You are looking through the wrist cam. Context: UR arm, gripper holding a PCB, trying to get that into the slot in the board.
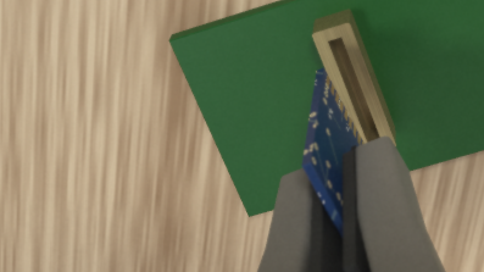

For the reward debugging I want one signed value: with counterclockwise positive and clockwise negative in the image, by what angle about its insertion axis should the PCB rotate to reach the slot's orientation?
-7°
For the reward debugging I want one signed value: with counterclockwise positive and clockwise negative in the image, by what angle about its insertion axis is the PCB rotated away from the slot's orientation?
7°
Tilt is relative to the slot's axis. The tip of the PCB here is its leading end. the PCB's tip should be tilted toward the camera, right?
yes
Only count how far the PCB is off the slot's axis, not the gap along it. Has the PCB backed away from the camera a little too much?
Yes
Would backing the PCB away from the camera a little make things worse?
Yes
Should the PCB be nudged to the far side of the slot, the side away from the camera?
No
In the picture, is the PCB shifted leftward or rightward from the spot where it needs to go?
It's shifted leftward.
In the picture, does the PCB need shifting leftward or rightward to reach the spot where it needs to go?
It needs shifting rightward.
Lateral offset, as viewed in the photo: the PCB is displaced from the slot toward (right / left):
Left
